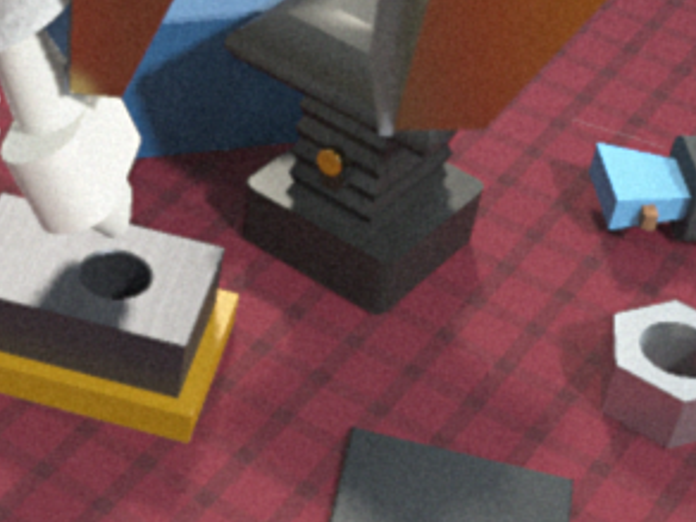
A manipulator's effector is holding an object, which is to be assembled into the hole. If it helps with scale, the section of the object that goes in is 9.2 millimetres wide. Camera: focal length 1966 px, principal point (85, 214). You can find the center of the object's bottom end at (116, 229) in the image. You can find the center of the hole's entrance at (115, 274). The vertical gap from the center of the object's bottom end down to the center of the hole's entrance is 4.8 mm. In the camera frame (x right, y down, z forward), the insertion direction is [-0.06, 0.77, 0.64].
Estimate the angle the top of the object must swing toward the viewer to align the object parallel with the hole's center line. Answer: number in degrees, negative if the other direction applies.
1
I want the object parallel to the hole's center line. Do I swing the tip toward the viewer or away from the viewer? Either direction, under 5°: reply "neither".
neither
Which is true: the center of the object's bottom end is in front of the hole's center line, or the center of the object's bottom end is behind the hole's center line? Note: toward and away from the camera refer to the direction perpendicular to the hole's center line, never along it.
Behind
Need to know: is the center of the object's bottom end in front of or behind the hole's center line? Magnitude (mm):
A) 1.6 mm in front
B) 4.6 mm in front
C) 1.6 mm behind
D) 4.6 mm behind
D
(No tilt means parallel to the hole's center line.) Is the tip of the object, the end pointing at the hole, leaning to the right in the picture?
Yes
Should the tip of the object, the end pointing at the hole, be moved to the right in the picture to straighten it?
No
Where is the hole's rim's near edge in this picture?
(113, 297)
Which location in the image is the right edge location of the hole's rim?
(150, 277)
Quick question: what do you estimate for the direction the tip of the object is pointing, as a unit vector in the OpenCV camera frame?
[0.40, 0.74, 0.54]
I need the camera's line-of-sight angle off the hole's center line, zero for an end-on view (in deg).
49
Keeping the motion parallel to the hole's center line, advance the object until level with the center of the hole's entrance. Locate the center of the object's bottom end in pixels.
(114, 253)
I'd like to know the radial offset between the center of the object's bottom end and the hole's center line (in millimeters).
4.6
